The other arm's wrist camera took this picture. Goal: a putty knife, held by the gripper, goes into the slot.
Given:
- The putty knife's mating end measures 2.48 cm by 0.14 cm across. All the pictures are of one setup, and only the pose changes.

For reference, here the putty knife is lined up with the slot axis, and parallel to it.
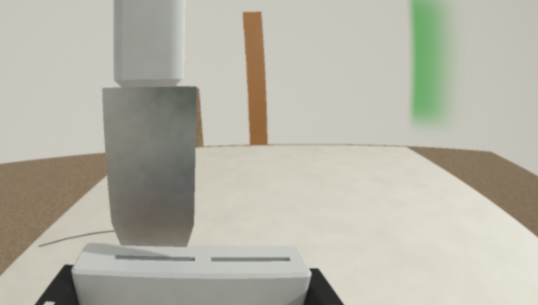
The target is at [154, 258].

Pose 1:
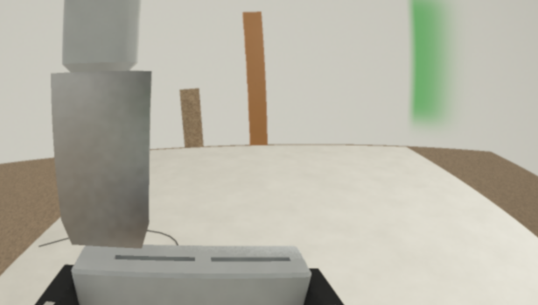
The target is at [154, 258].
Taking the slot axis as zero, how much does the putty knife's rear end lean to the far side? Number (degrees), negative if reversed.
-1
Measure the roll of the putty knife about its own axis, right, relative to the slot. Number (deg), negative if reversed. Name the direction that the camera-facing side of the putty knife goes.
2
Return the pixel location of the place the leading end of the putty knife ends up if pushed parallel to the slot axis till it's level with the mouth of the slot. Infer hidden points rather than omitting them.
[109, 272]

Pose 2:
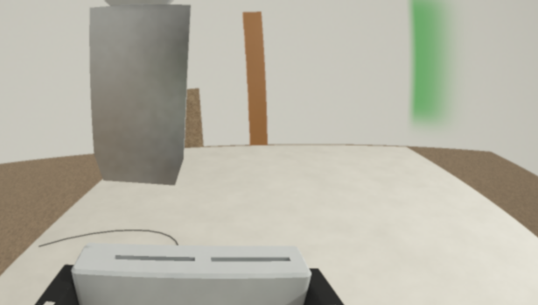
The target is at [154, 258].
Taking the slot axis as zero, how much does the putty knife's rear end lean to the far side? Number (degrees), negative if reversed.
-5
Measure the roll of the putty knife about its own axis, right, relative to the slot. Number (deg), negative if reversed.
-4
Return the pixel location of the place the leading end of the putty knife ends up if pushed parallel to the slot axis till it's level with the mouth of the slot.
[143, 259]

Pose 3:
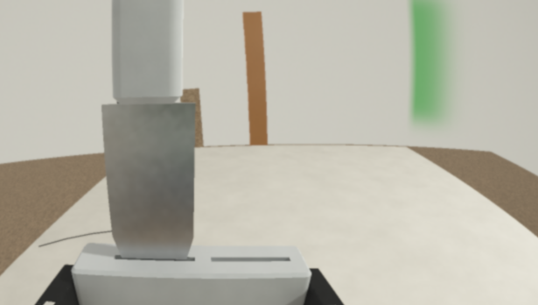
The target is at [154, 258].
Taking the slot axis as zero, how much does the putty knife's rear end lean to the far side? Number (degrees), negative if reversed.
0
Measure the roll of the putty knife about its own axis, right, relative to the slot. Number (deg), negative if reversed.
0
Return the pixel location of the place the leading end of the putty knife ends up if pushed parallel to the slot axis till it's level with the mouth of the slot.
[153, 258]

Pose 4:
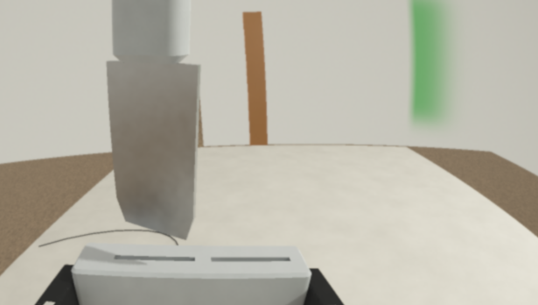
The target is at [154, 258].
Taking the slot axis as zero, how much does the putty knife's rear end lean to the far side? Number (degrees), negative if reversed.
-8
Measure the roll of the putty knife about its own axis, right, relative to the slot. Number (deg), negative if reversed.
-24
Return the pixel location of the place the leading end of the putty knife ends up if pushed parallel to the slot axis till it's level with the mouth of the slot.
[156, 262]
